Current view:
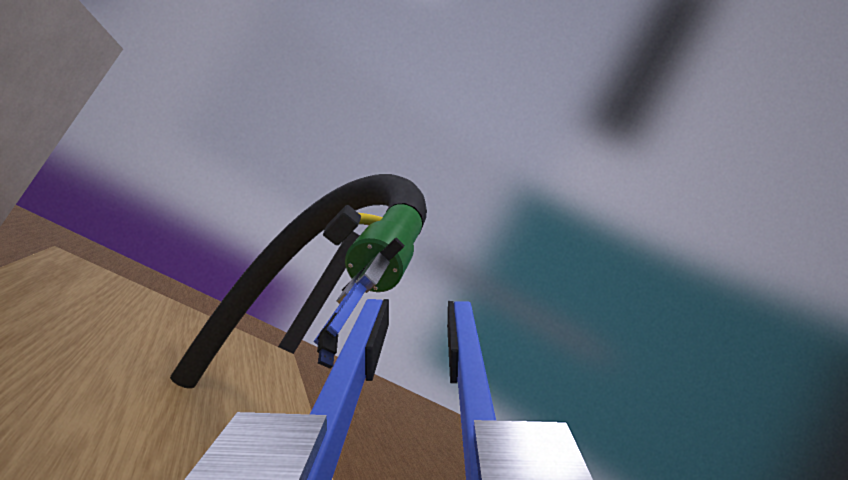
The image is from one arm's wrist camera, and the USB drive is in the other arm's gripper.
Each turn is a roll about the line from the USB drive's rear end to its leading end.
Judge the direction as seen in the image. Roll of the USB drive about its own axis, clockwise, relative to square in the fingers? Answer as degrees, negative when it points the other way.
0
